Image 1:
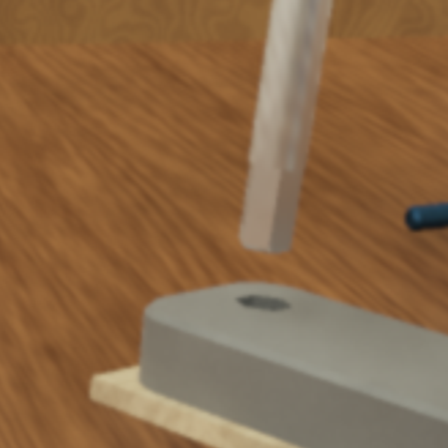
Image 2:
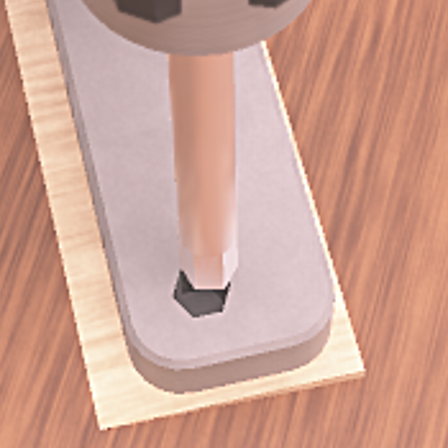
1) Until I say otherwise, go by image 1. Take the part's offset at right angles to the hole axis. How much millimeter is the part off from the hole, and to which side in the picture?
0.7 mm to the left
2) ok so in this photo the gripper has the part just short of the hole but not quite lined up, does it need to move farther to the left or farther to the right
farther to the right
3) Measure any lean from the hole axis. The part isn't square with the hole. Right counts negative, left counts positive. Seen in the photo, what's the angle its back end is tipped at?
-2°
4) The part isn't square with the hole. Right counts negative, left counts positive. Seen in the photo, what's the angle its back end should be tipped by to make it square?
2°
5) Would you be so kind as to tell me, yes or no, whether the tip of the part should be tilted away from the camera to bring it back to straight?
No
